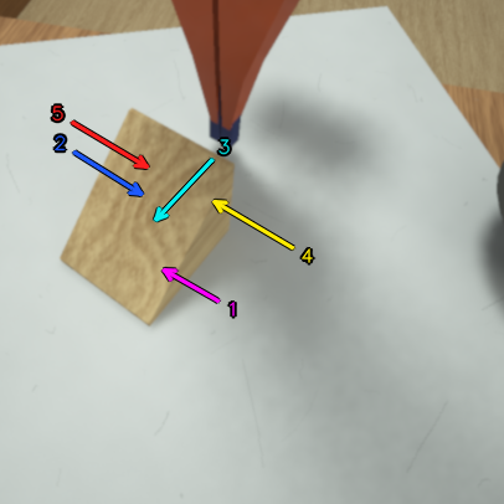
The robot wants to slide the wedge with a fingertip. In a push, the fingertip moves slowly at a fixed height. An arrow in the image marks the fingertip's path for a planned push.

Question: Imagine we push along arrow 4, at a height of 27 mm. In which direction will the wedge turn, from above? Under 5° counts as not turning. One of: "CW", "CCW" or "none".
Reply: CCW

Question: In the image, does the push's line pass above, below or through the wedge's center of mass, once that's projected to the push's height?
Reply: Above it

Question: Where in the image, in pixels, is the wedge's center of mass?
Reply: (155, 212)

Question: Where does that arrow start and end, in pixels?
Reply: From (292, 247) to (214, 201)
